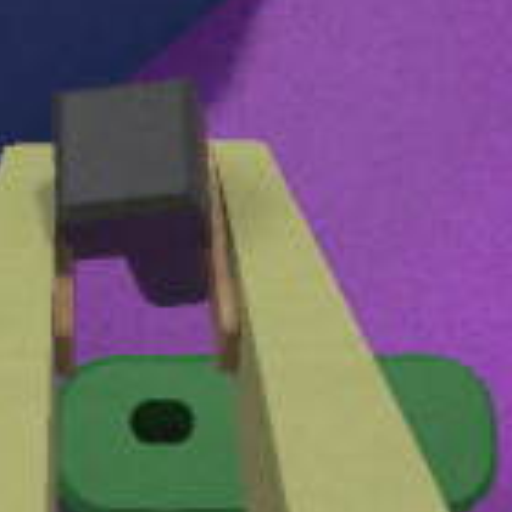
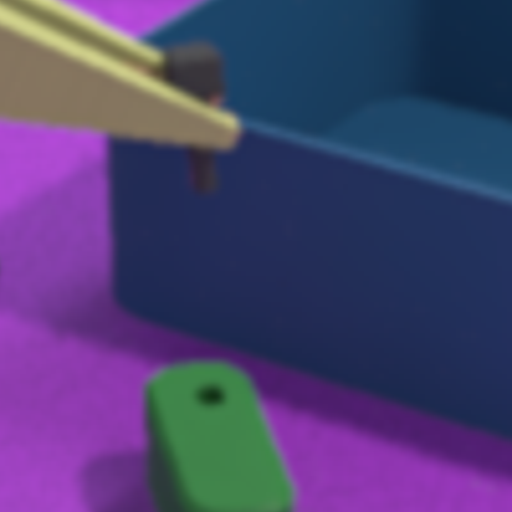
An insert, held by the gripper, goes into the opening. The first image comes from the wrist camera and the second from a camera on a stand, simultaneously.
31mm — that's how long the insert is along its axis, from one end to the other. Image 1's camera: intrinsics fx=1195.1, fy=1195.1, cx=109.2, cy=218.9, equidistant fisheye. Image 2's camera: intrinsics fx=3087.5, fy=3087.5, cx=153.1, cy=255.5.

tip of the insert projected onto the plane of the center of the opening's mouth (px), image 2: (210,395)
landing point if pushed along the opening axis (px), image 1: (163,421)
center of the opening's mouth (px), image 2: (210,395)
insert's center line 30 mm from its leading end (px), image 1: (125,147)
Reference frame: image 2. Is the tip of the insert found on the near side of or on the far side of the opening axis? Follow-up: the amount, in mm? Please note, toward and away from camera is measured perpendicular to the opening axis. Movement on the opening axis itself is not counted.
near side, 0.1 mm
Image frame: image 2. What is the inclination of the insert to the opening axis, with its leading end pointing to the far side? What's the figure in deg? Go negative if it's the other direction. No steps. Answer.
-9
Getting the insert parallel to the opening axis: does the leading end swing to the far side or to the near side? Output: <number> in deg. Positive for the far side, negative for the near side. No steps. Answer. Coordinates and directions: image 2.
+9
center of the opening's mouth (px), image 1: (162,421)
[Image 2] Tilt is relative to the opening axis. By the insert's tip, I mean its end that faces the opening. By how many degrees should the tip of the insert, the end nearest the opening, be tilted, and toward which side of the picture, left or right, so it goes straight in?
4° to the left
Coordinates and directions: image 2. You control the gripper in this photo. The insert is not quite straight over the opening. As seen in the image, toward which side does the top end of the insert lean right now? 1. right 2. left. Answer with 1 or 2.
2
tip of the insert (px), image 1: (178,280)
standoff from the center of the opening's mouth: 52.3 mm
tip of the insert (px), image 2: (204,187)
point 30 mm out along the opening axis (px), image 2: (206,277)
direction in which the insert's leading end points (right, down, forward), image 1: [0.19, 0.38, 0.91]
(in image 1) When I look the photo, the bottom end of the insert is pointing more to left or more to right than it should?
right
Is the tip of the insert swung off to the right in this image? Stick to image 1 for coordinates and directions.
Yes.
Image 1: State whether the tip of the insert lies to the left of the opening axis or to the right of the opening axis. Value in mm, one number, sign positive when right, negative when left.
+0.1
